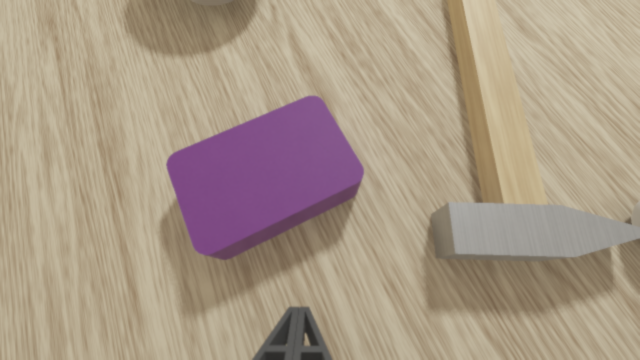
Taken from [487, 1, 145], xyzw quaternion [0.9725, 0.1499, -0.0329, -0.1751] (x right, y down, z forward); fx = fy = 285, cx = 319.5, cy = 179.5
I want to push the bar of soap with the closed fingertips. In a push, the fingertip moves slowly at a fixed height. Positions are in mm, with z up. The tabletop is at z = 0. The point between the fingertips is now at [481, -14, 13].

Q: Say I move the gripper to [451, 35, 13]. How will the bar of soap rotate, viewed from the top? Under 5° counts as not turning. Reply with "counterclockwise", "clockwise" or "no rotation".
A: no rotation

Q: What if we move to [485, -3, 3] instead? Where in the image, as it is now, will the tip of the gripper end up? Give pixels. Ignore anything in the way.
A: [316, 293]
